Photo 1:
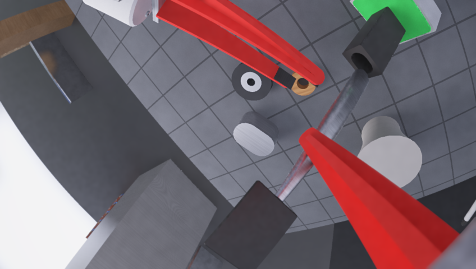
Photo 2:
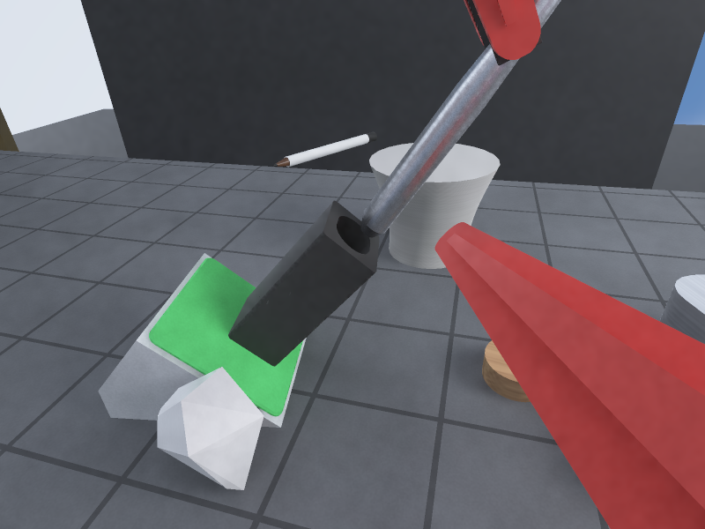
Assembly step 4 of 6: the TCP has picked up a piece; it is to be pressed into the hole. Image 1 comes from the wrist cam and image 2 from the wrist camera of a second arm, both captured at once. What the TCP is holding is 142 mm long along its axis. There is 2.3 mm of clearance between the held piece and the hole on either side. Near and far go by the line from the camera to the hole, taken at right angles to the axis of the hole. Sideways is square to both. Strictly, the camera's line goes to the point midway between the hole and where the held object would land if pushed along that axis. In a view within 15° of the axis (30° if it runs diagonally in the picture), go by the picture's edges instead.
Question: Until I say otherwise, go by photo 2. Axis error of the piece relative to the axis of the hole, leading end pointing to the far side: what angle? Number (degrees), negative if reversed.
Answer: +3
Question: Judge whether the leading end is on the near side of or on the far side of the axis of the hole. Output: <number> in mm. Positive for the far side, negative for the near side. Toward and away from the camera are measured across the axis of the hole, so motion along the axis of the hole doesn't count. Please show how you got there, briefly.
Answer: Photo 2: leading end at (367, 230), hole at (353, 234)
Photo 1: leading end at (363, 73), hole at (361, 63)
Let g be the gap along the axis, d the offset away from photo 2's camera, and s the offset to the right in photo 2
s ≈ 2.2 mm
In photo 2 it looks 4.3 mm out along the axis: 0.92 g + 0.4 d = 4.3
In photo 1 it looks 4.8 mm across the axis (right is positive): 0.78 d - 0.63 s = 4.8
Solving: g = 1.2 mm, d = 7.9 mm
Final answer: +7.9
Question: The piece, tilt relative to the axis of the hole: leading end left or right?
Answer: Right
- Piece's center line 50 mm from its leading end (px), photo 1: (331, 124)
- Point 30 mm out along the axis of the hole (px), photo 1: (340, 93)
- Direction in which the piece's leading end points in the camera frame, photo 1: [0.63, -0.72, 0.29]
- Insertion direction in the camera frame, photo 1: [0.65, -0.74, 0.17]
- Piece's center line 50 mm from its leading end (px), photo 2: (467, 99)
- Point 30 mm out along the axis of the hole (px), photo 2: (420, 165)
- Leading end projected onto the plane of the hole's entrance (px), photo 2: (365, 232)
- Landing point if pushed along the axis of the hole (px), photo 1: (364, 72)
